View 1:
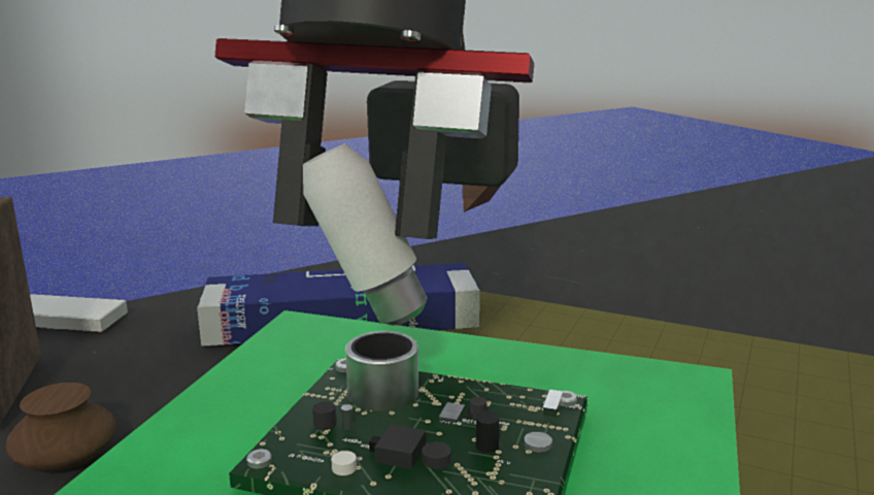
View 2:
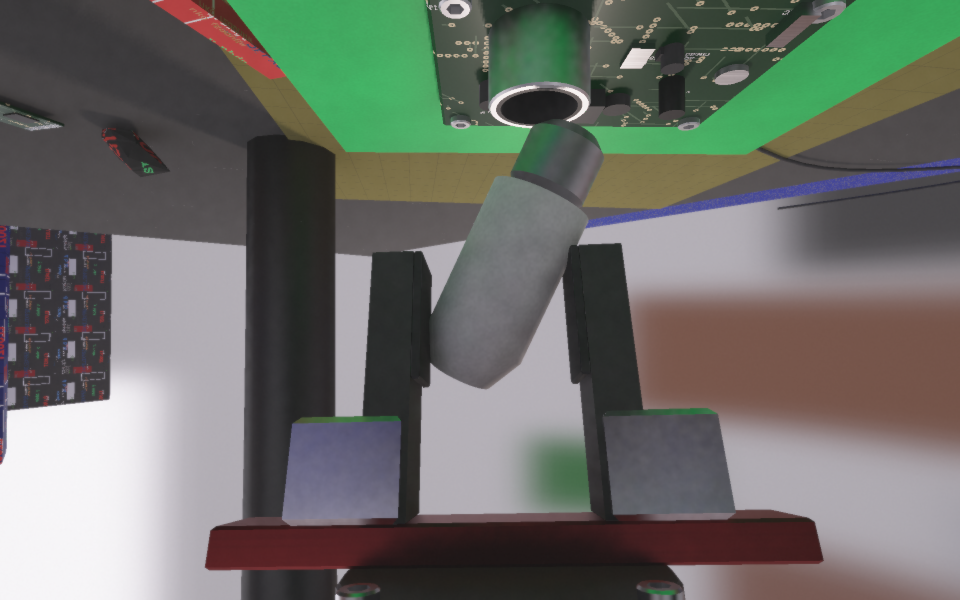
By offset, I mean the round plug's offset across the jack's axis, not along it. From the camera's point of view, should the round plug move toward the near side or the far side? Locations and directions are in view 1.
Toward the near side.
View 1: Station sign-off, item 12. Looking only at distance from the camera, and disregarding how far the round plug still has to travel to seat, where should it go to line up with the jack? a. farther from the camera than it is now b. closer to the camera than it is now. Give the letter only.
b
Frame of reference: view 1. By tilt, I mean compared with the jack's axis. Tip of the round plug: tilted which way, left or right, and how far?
25° to the right
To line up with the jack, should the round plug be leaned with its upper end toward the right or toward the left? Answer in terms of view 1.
Its upper end should be leaned toward the right.
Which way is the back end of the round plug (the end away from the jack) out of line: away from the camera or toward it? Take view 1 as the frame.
Away from the camera
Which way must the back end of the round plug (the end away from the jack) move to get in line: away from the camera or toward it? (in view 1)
Toward it
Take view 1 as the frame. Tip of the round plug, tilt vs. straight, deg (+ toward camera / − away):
6°
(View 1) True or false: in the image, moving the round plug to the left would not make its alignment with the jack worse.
True
